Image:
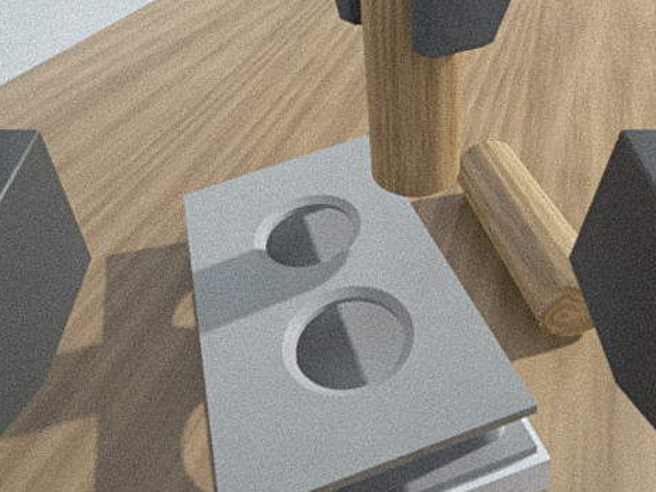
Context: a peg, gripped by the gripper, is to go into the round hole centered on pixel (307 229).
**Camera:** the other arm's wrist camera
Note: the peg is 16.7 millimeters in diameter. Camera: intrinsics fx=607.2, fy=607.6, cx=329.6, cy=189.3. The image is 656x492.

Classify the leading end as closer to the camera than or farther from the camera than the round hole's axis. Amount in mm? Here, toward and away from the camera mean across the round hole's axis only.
closer, 4 mm
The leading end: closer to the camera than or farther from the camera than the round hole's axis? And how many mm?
closer, 4 mm
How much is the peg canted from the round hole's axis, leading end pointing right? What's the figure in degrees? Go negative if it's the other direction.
-6.6
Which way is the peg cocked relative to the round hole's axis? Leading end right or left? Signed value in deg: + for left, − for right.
6.6
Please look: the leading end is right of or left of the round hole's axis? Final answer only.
right
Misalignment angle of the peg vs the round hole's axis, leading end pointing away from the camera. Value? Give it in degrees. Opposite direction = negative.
0.0
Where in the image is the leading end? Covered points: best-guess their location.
x=414, y=173
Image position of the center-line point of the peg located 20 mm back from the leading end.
x=413, y=80
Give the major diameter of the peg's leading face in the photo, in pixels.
78 px
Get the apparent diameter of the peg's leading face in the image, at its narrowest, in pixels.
45 px
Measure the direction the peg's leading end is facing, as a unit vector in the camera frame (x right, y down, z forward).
[0.09, 0.79, 0.60]
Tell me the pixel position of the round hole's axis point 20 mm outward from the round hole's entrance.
x=283, y=153
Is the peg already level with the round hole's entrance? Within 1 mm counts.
no
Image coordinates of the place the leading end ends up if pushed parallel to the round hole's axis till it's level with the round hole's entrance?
x=421, y=215
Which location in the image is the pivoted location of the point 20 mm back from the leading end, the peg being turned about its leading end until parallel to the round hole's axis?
x=400, y=82
